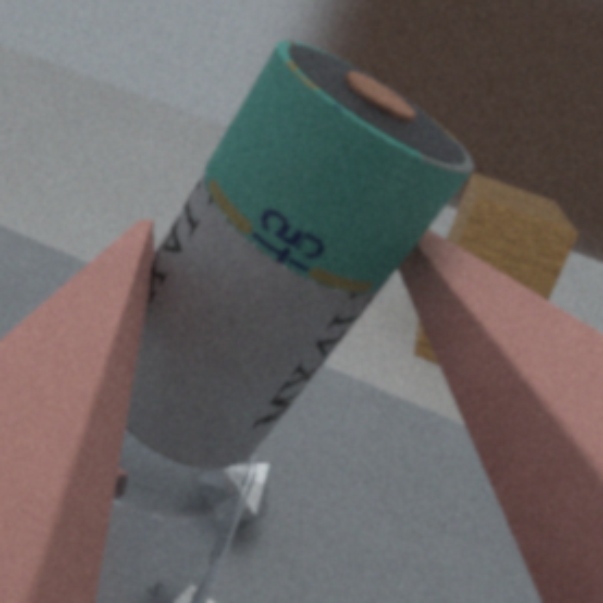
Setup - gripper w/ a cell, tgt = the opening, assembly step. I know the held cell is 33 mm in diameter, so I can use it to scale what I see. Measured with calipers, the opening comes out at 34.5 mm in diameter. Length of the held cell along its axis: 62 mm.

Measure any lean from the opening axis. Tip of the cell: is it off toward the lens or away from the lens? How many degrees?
Away from the lens, 7°

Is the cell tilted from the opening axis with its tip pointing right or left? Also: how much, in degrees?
left, 12°

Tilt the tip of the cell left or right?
Right

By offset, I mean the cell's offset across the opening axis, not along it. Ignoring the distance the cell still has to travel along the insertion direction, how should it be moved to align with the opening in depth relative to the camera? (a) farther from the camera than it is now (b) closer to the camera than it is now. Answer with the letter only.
a
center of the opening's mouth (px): (163, 439)
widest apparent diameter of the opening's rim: 183 px
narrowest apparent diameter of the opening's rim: 123 px
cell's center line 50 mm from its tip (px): (336, 161)
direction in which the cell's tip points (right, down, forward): [-0.49, 0.79, 0.37]
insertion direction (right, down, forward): [-0.31, 0.91, 0.26]
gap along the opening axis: 15.2 mm
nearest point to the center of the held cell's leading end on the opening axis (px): (186, 372)
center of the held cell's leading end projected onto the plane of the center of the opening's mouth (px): (161, 456)
